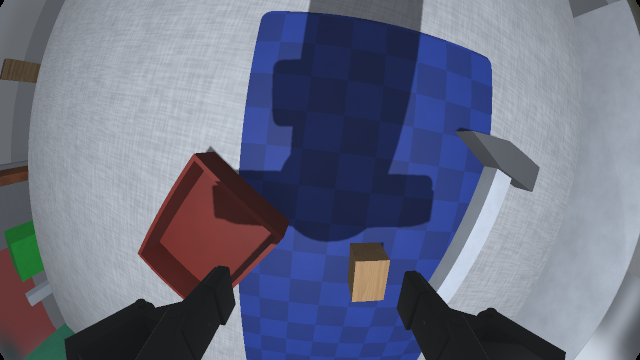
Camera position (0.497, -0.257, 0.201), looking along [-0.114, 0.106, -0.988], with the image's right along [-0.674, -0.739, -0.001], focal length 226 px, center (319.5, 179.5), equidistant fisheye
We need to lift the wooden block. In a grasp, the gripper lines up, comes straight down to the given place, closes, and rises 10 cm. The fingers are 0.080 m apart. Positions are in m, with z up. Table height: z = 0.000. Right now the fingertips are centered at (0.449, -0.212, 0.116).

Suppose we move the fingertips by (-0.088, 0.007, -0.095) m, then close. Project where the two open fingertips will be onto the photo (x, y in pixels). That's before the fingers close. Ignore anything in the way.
(333, 290) and (411, 286)

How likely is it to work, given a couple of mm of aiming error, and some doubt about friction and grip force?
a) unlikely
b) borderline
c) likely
c

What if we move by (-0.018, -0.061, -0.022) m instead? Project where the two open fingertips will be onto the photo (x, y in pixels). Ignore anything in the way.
(349, 219) and (477, 216)

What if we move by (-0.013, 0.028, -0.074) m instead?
(254, 262) and (352, 266)

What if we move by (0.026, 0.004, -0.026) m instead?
(212, 233) and (353, 240)

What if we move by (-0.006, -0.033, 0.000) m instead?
(287, 258) and (456, 253)

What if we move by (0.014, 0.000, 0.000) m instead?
(211, 266) and (384, 275)

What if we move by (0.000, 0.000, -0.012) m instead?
(240, 274) and (393, 278)

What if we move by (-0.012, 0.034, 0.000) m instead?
(215, 326) and (359, 337)

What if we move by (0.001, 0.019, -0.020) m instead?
(224, 280) and (362, 288)
